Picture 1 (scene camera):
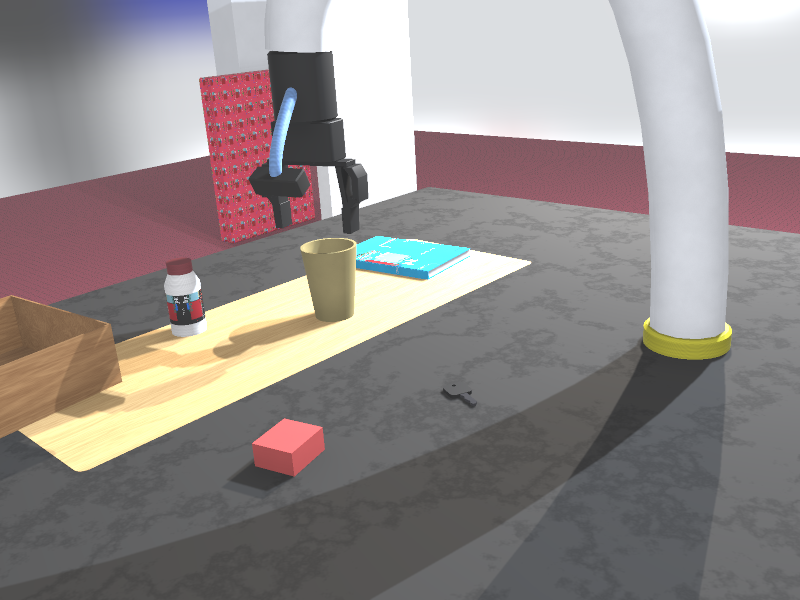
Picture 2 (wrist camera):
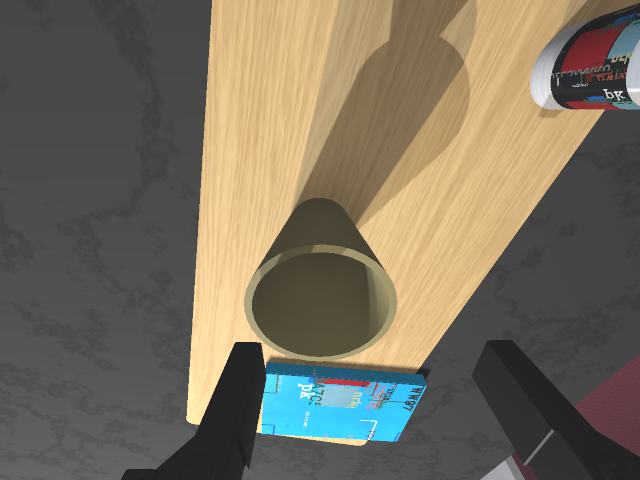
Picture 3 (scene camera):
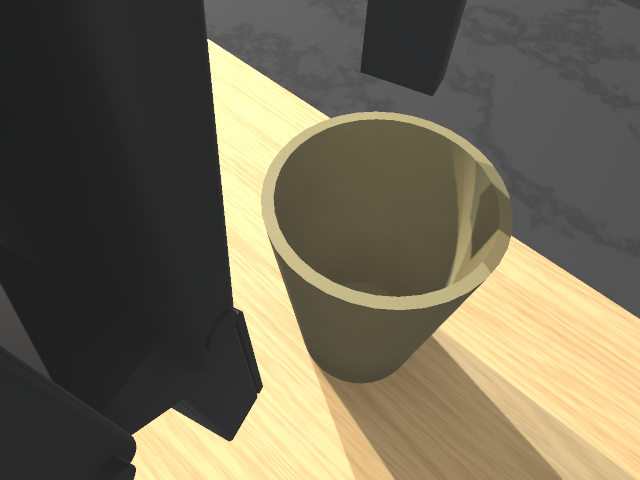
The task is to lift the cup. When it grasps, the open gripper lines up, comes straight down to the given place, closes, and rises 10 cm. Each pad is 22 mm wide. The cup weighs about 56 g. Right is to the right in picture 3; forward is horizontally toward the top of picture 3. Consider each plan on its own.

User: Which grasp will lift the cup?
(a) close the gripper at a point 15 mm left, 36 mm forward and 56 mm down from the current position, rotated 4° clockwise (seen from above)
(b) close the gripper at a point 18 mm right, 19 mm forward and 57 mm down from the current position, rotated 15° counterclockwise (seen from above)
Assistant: (b)

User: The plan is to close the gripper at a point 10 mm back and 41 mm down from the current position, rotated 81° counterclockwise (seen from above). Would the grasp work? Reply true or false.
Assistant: false

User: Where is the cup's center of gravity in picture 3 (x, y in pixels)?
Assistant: (368, 279)

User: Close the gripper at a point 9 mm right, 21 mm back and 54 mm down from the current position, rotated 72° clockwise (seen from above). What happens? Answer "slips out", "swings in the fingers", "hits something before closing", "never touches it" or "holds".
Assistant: slips out

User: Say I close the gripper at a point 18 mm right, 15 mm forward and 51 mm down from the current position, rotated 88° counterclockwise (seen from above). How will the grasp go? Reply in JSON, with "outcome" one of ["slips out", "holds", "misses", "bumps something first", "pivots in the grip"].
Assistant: {"outcome": "holds"}

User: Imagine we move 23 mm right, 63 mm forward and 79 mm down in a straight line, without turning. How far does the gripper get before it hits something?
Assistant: About 49 mm

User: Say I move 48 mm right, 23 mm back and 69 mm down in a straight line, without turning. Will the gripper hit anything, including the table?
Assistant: Yes

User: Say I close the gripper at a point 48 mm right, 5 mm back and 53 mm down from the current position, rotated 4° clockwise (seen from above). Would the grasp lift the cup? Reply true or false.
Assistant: false

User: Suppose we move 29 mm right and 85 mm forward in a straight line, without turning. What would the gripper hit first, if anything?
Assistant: Nothing

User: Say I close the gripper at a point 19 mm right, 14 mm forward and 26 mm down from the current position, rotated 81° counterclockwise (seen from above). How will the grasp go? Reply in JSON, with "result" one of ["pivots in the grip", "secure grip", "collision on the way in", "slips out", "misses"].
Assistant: {"result": "secure grip"}
